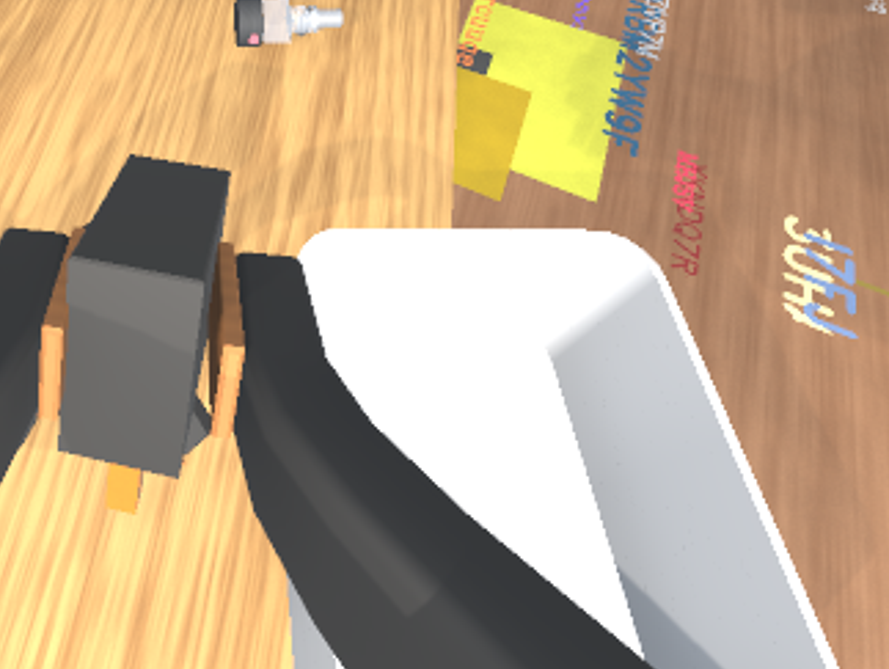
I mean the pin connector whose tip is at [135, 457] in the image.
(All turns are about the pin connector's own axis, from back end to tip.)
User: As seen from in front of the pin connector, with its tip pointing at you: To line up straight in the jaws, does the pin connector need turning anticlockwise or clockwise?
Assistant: clockwise
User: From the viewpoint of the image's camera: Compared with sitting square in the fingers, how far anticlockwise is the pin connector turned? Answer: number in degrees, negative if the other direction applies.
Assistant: -8
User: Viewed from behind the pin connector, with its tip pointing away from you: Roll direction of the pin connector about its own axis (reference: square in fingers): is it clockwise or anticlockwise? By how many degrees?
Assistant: clockwise, 8°
